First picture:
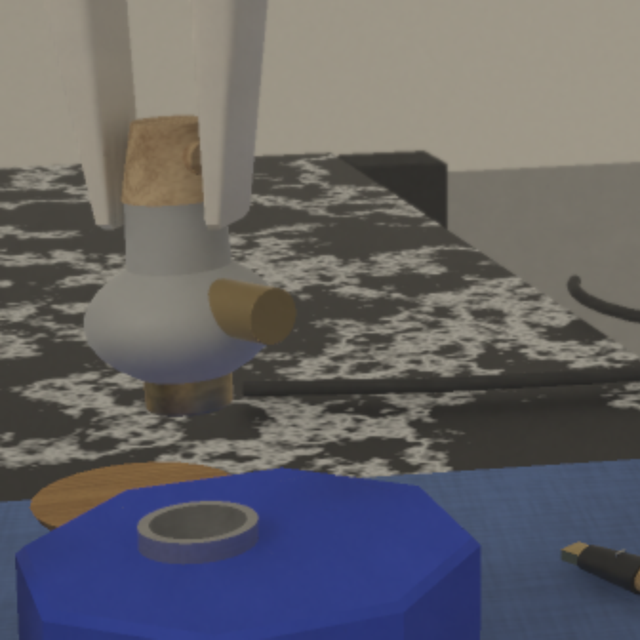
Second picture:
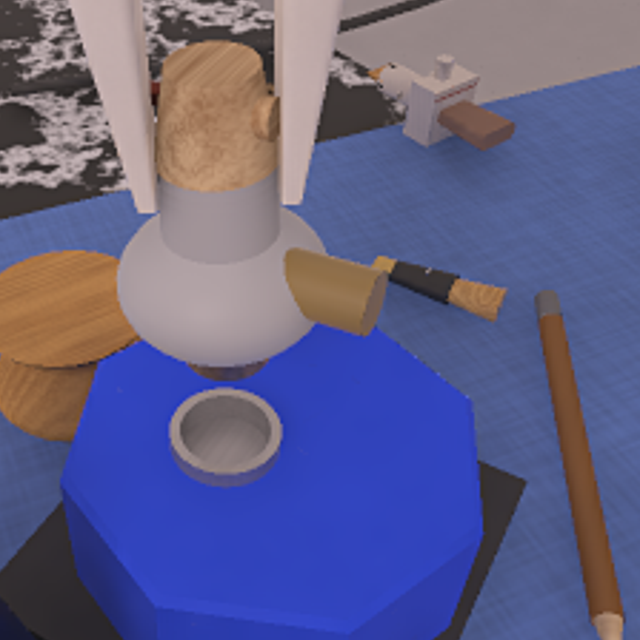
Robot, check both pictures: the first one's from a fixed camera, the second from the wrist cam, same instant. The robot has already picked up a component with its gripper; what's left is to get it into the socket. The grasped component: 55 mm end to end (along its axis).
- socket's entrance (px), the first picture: (198, 521)
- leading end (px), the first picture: (190, 404)
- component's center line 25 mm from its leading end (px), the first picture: (180, 277)
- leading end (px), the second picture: (227, 350)
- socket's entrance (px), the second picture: (225, 429)
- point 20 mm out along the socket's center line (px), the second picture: (226, 359)
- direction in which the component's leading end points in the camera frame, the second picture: [0.07, 0.72, 0.69]
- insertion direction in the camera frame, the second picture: [0.01, 0.72, 0.70]
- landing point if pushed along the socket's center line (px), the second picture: (225, 438)
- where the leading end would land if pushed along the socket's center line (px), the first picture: (193, 526)

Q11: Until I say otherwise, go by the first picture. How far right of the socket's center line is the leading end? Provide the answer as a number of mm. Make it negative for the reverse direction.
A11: -1

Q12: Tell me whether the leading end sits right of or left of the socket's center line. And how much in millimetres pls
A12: 1 mm left

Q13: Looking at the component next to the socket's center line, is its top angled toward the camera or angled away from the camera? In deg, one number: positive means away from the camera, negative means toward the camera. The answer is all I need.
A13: 1

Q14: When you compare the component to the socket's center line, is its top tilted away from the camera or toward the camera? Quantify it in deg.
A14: 1° away

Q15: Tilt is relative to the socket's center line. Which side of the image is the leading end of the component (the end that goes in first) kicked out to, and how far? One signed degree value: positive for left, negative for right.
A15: -3°

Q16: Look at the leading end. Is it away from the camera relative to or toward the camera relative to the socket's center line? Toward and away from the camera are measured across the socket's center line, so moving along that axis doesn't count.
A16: toward

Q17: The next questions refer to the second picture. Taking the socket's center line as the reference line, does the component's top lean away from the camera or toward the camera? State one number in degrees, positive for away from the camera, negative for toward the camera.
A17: 0

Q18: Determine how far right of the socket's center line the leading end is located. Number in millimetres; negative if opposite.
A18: 0
